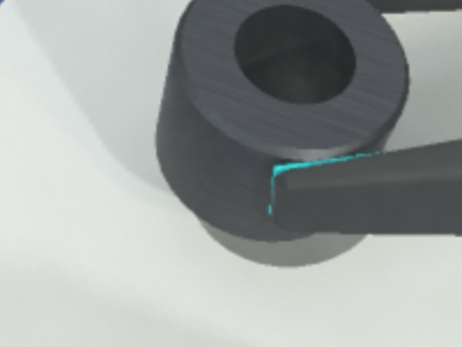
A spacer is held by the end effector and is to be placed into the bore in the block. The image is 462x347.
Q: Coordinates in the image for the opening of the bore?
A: [288, 173]
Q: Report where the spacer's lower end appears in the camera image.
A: [262, 146]
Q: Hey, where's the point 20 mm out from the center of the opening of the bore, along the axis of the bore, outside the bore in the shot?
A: [287, 110]
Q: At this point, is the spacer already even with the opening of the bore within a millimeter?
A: No
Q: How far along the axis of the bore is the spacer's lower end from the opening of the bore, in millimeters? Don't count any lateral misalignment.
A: 10.4 mm
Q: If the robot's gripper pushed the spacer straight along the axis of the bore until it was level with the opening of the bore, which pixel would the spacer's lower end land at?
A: [264, 177]
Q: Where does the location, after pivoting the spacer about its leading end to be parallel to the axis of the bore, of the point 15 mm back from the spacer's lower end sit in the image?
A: [259, 95]
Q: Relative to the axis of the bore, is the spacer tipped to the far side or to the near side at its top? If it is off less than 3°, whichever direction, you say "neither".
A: neither
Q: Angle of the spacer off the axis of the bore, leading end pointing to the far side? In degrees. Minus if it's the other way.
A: -1
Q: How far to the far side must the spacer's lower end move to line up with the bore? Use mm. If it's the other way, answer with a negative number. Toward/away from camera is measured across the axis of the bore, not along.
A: 0.5
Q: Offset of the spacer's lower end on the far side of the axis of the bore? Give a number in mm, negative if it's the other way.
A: -0.5
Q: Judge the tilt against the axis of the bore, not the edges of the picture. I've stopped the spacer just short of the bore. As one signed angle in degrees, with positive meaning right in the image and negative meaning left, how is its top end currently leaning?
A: 13°
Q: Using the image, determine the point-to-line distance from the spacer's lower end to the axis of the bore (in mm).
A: 4.4
